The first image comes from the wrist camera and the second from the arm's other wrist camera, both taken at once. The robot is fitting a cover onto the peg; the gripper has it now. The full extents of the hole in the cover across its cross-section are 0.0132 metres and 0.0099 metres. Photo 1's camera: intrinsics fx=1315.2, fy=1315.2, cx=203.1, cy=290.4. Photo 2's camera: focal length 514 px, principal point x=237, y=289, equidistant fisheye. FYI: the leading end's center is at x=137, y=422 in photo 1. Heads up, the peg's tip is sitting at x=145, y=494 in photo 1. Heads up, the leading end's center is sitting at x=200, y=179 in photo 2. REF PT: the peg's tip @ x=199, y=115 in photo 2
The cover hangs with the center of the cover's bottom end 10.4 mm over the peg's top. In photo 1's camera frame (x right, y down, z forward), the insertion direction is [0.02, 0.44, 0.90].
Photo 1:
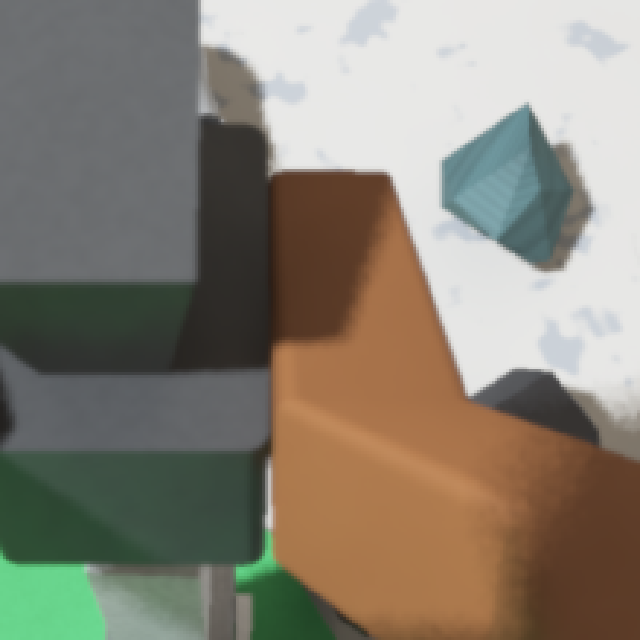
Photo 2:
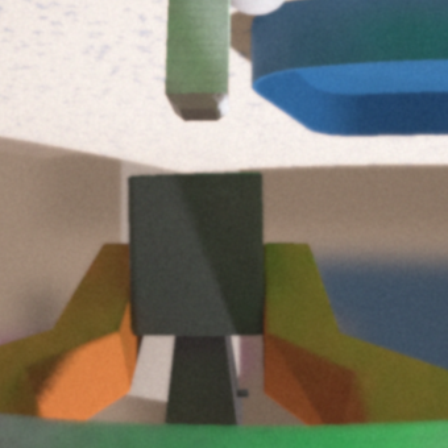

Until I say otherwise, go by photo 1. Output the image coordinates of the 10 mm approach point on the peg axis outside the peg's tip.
x=138, y=456
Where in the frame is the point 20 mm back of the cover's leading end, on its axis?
x=114, y=306
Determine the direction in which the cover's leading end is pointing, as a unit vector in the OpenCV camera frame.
[0.03, 0.47, 0.88]
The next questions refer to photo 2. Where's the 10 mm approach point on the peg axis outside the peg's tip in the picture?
x=198, y=174
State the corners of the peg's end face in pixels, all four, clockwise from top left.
x=178, y=108, x=215, y=108, x=217, y=121, x=184, y=121
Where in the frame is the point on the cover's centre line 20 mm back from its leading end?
x=202, y=297
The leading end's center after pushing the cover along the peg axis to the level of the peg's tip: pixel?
x=201, y=118
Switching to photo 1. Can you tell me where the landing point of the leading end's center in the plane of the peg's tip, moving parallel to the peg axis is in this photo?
x=145, y=464
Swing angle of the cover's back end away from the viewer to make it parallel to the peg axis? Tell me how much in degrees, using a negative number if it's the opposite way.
-2
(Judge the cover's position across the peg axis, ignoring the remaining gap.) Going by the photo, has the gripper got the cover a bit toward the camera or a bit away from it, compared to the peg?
A bit away from the camera, 2.6 mm.
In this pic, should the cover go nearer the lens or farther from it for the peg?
Nearer
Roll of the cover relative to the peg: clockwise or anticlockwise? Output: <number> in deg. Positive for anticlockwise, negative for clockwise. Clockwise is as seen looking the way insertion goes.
1
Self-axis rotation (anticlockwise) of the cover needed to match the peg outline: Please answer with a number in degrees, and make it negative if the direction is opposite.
-1
